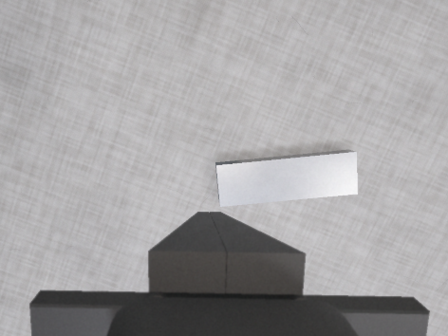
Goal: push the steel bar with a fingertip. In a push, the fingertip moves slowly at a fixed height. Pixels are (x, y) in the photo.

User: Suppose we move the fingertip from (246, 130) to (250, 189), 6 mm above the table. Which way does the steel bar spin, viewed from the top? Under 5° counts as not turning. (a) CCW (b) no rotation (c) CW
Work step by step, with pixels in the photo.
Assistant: In the photo, it goes mostly down.
The center of mass is at (285, 177).
The push's line passes left of the center of mass.
Pushing down, left of the center of mass, turns it counterclockwise.
Answer: a
